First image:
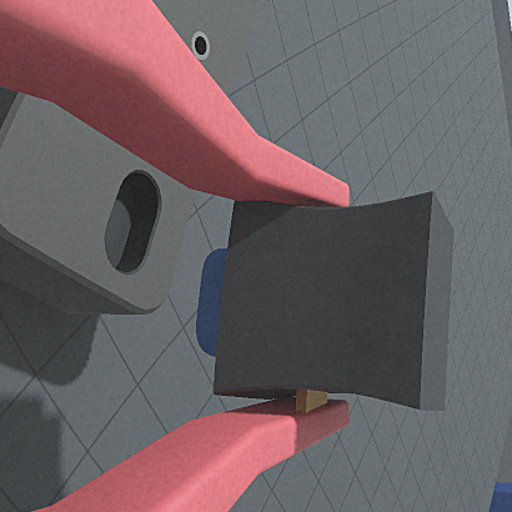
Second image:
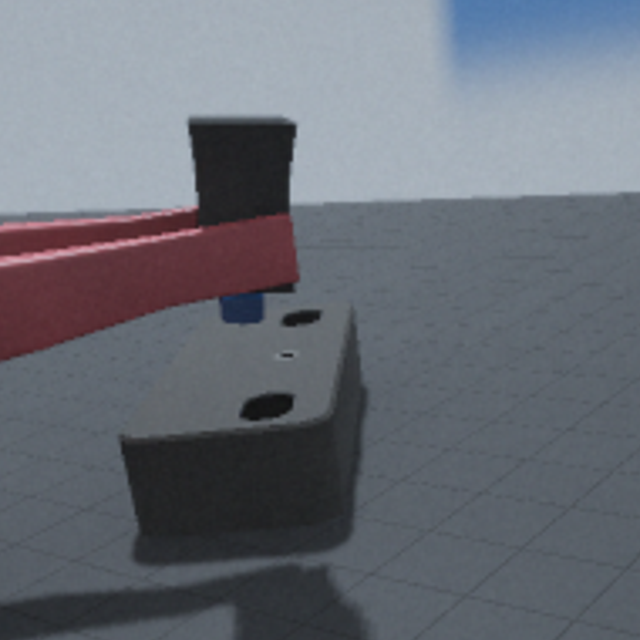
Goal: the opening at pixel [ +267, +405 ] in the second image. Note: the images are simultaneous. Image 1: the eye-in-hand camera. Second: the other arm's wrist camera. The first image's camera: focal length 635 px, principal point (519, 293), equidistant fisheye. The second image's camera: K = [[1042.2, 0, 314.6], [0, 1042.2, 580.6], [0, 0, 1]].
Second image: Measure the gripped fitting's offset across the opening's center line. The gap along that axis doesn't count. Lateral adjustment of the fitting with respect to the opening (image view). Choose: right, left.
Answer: Right
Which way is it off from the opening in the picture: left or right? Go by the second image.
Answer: Left
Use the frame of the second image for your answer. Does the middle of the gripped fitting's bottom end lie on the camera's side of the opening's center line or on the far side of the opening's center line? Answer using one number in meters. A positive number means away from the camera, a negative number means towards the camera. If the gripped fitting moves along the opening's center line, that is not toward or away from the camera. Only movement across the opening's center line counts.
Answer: -0.016
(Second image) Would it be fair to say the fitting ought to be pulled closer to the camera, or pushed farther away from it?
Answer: pushed
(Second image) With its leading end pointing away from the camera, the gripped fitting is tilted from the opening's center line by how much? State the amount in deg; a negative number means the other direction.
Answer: 0
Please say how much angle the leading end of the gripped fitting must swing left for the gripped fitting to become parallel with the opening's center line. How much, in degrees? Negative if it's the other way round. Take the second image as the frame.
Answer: -8
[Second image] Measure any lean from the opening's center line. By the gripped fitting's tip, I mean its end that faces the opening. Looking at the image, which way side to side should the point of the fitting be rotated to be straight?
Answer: Right
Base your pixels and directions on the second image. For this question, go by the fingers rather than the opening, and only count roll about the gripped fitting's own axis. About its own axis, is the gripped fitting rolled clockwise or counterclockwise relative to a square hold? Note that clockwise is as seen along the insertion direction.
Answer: Clockwise
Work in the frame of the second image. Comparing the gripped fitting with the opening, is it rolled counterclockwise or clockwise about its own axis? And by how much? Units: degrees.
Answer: Counterclockwise, 10°
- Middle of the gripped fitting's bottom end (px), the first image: (212, 301)
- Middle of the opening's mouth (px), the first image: (134, 221)
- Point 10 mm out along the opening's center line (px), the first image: (171, 217)
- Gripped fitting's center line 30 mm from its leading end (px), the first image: (389, 307)
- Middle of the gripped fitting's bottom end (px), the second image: (242, 315)
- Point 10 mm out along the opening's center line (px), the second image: (261, 363)
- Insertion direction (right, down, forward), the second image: [0.13, 0.88, 0.45]
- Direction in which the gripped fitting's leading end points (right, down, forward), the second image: [-0.02, 0.90, 0.44]
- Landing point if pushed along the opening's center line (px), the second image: (260, 428)
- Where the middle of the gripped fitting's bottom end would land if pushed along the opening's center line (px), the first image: (112, 301)
